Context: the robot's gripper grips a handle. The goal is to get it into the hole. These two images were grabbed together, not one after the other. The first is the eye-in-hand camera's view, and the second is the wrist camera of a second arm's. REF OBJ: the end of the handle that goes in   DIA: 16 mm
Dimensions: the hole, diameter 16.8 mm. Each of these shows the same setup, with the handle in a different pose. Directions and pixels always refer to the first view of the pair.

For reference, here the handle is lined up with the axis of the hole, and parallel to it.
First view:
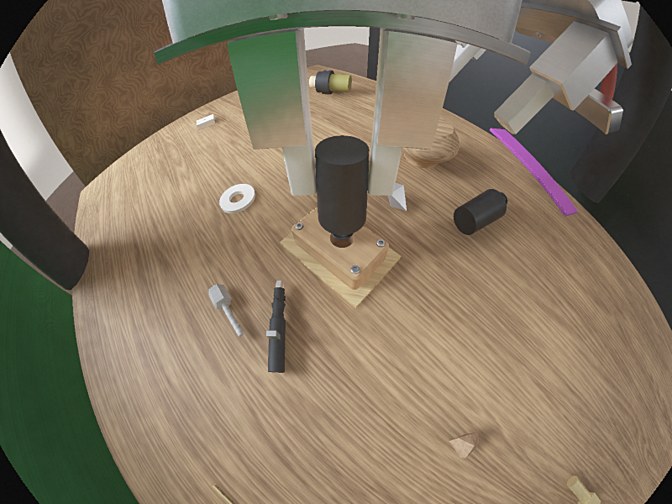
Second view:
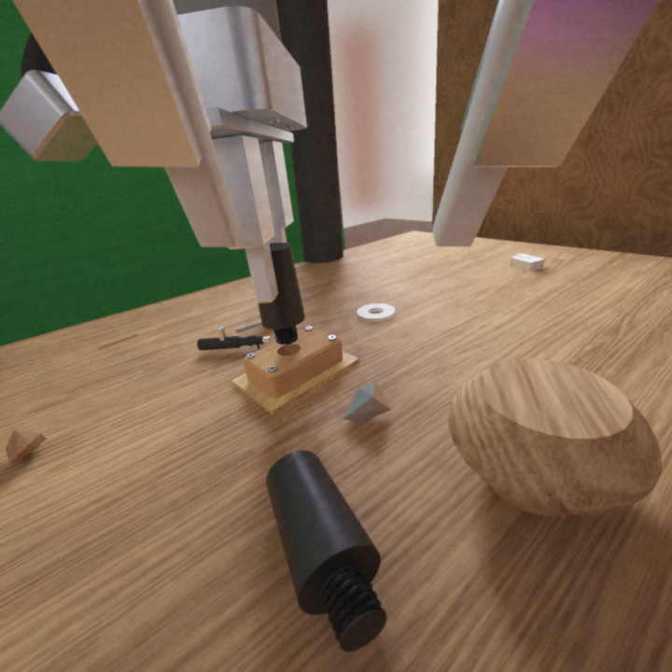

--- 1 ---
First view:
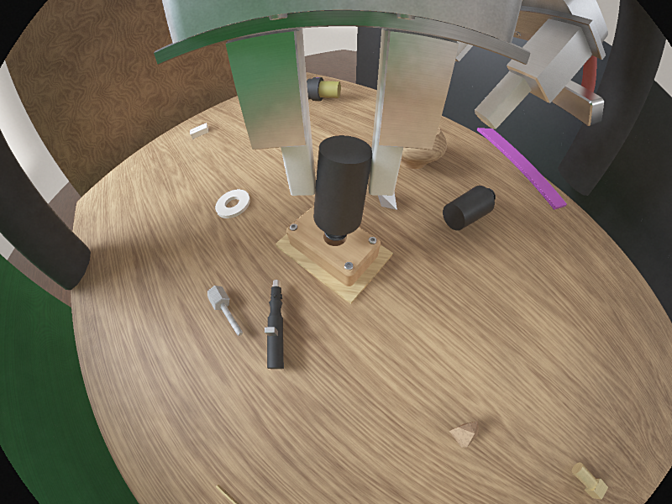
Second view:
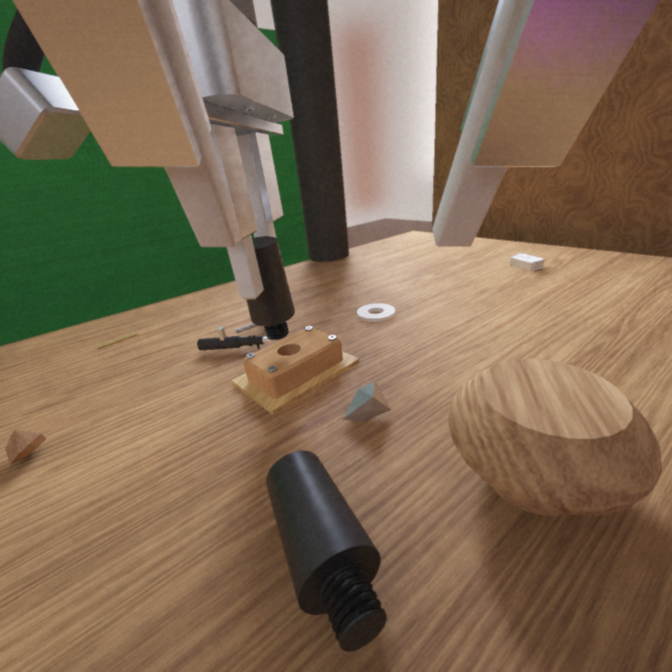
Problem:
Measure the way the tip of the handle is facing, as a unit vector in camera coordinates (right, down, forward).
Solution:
[-0.09, 0.53, 0.84]
